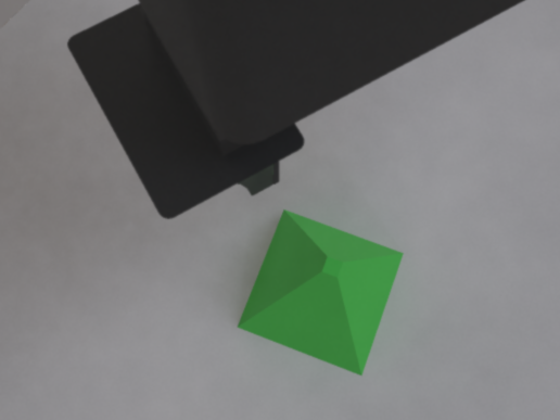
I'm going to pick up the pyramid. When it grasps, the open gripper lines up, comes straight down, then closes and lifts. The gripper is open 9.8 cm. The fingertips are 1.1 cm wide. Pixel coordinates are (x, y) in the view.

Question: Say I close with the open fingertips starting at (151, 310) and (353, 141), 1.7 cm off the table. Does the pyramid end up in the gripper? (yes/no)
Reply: no
